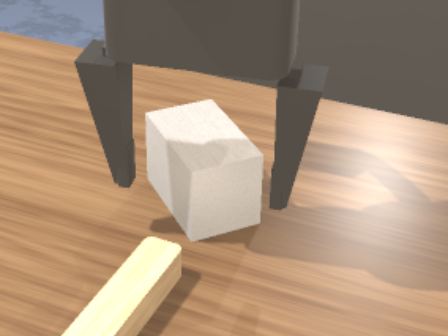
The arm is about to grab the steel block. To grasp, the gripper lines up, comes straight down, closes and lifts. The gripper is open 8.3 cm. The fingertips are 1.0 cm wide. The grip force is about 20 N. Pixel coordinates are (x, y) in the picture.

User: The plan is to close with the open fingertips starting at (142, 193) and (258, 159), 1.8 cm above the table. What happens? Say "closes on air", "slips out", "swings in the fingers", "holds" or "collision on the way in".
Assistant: holds
